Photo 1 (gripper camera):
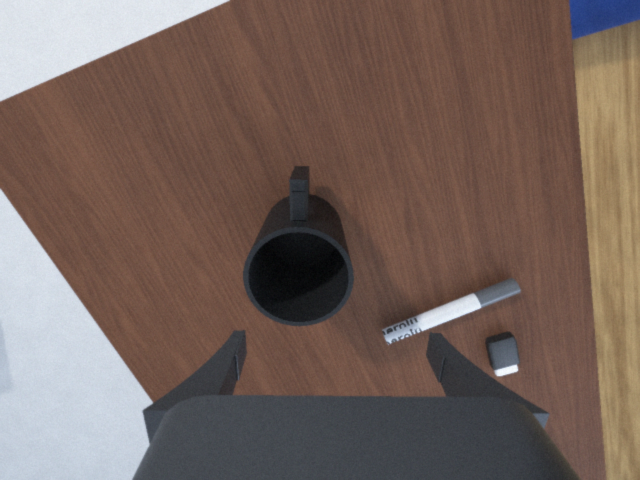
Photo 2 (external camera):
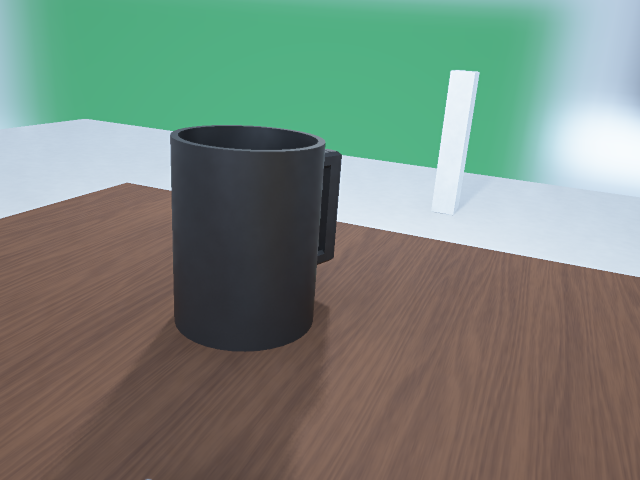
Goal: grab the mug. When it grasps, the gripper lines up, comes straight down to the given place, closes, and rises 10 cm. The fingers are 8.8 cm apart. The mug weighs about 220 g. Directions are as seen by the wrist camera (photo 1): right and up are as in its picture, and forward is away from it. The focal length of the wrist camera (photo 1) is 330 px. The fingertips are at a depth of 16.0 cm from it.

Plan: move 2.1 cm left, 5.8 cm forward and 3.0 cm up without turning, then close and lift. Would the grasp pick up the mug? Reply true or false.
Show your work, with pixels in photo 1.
Open fingertips: [234, 269] and [367, 271]
Their height above the table: 10.0 cm
Way in: clear.
Between the pads: nothing. They close 0.2 cm short of it.
Answer: false

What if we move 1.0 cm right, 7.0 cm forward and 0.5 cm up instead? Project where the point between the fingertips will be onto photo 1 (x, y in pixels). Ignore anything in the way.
[345, 303]

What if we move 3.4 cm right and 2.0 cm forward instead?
[397, 331]

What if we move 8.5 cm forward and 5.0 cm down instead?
[331, 373]

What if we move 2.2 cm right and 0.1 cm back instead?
[382, 343]

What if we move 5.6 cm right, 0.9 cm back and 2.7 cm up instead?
[461, 289]

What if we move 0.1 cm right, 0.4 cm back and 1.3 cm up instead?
[340, 317]

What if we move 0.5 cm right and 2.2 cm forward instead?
[344, 330]

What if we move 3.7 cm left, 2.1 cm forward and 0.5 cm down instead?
[267, 339]
